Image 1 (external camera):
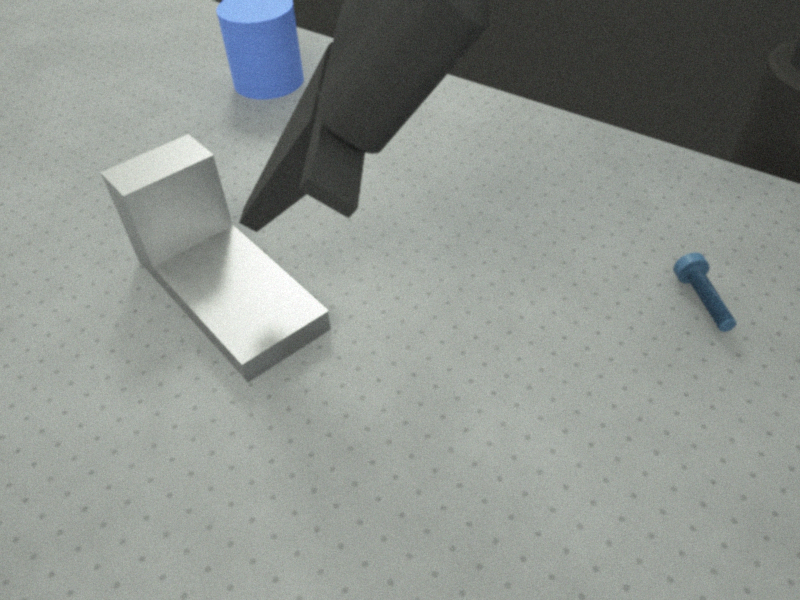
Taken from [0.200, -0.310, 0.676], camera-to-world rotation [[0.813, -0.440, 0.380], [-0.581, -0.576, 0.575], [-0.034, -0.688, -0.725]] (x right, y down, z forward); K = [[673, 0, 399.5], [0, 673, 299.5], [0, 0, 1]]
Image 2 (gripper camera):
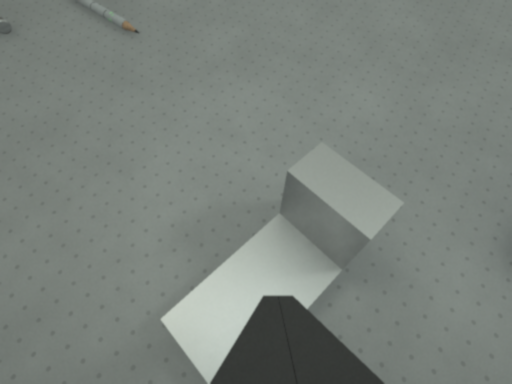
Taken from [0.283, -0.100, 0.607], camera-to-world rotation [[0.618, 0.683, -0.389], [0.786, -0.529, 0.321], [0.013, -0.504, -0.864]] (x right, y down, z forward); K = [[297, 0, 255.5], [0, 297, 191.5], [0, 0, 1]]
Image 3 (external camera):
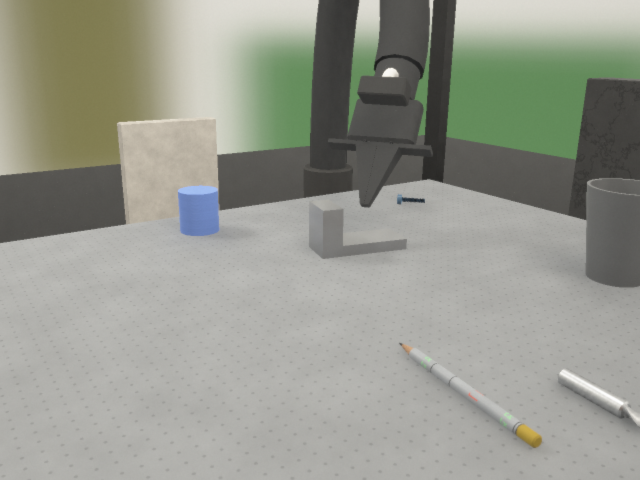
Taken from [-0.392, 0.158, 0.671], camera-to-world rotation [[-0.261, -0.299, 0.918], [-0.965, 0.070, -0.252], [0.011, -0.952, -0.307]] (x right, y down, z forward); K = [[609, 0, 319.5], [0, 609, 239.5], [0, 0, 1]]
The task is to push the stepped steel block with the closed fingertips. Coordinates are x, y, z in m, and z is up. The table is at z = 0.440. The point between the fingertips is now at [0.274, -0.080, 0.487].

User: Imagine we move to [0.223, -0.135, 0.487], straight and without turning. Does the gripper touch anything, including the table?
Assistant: No.

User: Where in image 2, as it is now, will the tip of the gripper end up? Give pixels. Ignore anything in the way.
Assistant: [85, 287]
